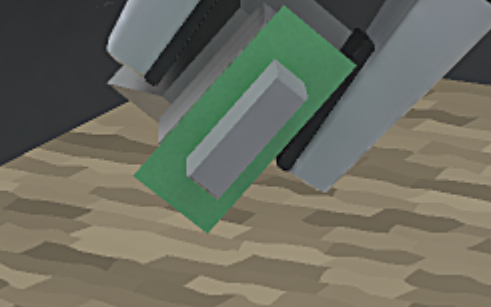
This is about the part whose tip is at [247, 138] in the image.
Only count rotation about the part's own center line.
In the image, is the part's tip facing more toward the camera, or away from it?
Toward

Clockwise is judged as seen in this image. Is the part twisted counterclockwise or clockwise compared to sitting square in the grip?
Clockwise

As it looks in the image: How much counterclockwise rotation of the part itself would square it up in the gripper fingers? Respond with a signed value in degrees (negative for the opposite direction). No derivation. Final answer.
6
